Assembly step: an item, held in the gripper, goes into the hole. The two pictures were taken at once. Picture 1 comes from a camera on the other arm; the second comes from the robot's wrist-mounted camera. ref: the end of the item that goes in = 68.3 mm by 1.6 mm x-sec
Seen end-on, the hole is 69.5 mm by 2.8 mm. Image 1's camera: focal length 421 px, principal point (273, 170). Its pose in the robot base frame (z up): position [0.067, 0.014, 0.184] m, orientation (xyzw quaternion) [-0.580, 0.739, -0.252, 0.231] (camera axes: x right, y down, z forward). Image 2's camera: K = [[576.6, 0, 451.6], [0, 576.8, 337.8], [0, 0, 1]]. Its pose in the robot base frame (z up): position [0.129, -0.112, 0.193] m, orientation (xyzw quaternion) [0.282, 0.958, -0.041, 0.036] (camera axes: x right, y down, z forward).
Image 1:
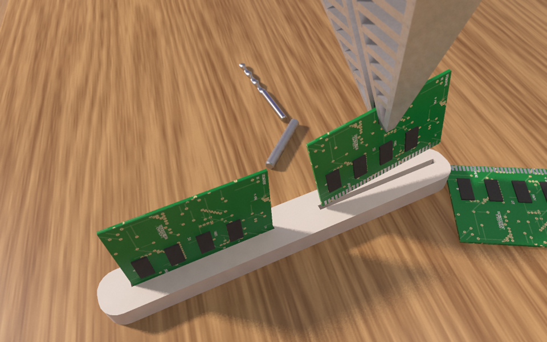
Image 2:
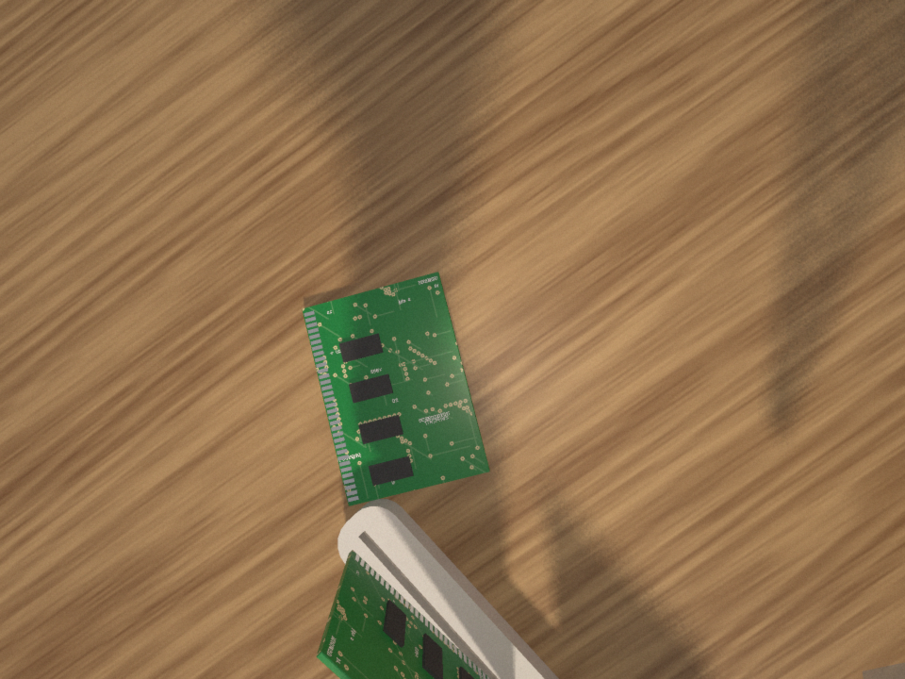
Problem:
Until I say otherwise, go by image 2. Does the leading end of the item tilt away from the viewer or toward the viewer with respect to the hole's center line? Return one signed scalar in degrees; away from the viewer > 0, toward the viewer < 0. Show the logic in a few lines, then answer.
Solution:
Leading end at (433, 628)
20 mm back along its center line: (434, 672)
If it were straight, that would be at (424, 662)
The difference has a component of 7.1 px away from the viewer
At about 3.89 px/mm, that's 7.1 / 3.89 = 1.8 mm
Its tail end leans asin(1.8 / 20) = 5° that way, so its leading end points toward the viewer
Answer: -5
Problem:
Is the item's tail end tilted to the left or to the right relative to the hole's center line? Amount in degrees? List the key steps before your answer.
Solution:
Leading end at (433, 628)
20 mm back along its center line: (434, 672)
If it were straight, that would be at (424, 662)
The difference has a component of 12.3 px to the right
At about 3.85 px/mm, that's 12.3 / 3.85 = 3.2 mm
Its tail end leans asin(3.2 / 20) = 9° that way, so its leading end points to the left
Answer: 9 degrees right
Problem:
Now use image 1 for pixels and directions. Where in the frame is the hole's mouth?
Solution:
(379, 183)
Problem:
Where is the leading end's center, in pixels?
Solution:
(381, 173)
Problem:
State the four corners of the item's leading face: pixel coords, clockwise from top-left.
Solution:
(323, 203), (435, 142), (437, 144), (324, 205)
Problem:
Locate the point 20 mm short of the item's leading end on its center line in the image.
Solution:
(380, 149)
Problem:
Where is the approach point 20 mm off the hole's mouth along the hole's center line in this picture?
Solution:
(385, 157)
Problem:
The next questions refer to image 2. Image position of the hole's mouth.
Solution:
(437, 617)
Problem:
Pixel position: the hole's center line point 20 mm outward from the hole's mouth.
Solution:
(428, 648)
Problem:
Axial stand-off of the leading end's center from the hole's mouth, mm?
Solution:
7.7 mm
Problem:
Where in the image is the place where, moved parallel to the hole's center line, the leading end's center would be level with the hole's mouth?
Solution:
(436, 617)
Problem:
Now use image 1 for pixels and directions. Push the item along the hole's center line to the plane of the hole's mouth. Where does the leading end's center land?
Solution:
(379, 183)
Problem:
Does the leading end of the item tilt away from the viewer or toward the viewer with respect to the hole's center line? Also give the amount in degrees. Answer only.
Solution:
7 degrees away
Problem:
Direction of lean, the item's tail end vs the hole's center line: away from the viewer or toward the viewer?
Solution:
Toward
